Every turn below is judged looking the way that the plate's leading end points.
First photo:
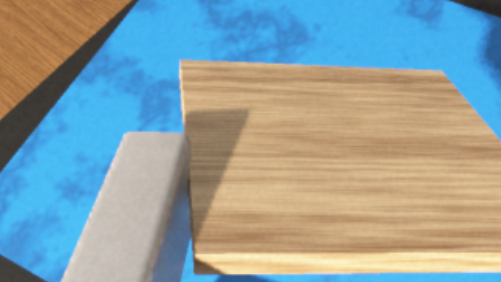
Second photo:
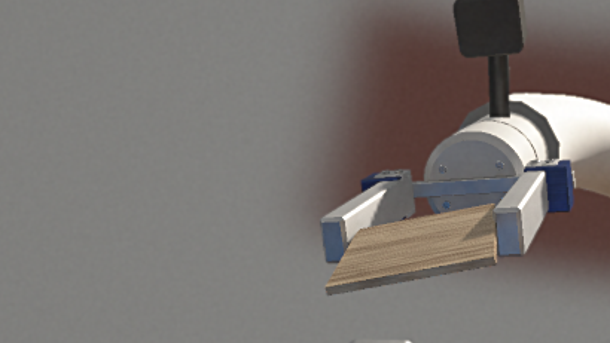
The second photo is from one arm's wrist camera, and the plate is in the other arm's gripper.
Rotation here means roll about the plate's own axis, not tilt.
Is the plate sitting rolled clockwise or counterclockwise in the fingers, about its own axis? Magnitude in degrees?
clockwise, 5 degrees
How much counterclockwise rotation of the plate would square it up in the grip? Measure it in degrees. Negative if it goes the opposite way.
5
